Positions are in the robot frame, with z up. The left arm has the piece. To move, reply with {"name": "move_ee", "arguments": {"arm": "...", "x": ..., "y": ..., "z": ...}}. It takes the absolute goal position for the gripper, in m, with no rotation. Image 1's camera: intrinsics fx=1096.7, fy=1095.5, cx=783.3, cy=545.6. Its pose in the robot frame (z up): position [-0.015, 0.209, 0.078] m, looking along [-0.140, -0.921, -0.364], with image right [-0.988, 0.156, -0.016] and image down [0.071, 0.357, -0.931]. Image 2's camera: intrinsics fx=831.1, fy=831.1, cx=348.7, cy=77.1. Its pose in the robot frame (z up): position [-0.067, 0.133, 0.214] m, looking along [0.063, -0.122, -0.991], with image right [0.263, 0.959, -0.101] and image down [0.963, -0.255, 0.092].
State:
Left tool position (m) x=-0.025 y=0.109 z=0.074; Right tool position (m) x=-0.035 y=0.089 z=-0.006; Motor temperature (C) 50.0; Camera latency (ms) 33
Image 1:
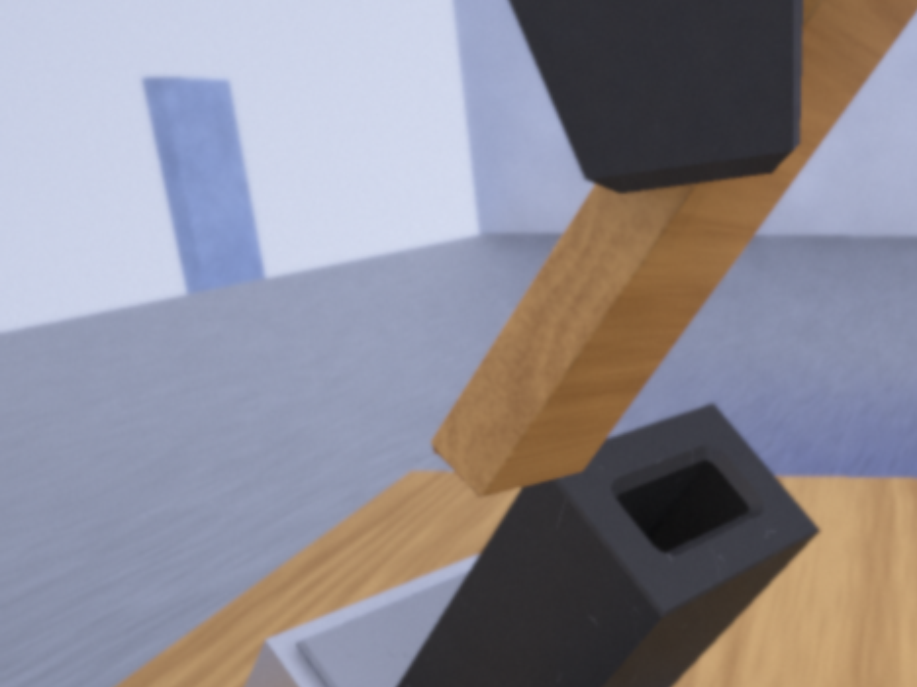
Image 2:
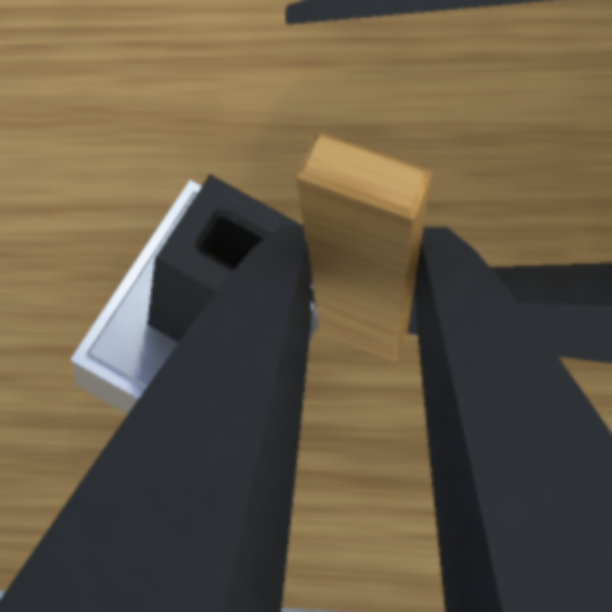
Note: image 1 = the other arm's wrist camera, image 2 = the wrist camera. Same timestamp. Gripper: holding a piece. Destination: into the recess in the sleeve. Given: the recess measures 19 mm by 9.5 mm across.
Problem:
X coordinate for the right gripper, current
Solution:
-0.035
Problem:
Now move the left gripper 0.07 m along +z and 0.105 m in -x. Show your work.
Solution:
Now at x=-0.025 y=0.109 z=0.074
Move by x=-0.105 y=0.000 z=0.070
x: -0.025 - 0.105 = -0.130
y: 0.109 + 0.000 = 0.109
z: 0.074 + 0.070 = 0.144
So: {"name": "move_ee", "arguments": {"arm": "left", "x": -0.130, "y": 0.109, "z": 0.144}}
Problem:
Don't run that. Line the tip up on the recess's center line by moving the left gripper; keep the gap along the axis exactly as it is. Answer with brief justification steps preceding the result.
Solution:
Now at x=-0.025 y=0.109 z=0.074
Move by x=-0.025 y=-0.018 z=-0.005
x: -0.025 - 0.025 = -0.050
y: 0.109 - 0.018 = 0.091
z: 0.074 - 0.005 = 0.069
So: {"name": "move_ee", "arguments": {"arm": "left", "x": -0.050, "y": 0.091, "z": 0.069}}
